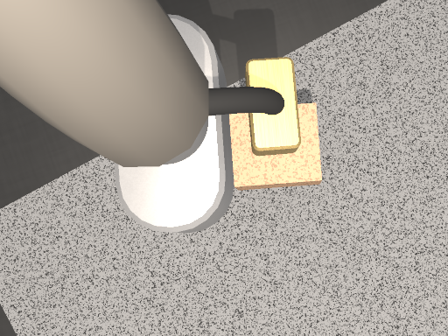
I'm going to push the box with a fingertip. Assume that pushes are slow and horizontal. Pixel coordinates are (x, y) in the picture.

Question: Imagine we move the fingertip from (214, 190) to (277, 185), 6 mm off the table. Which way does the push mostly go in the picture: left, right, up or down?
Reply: right

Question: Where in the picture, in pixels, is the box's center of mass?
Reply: (276, 148)

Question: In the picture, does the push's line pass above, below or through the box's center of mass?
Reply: Below it

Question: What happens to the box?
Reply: It slides, and turns counterclockwise by about 30° (seen from above).
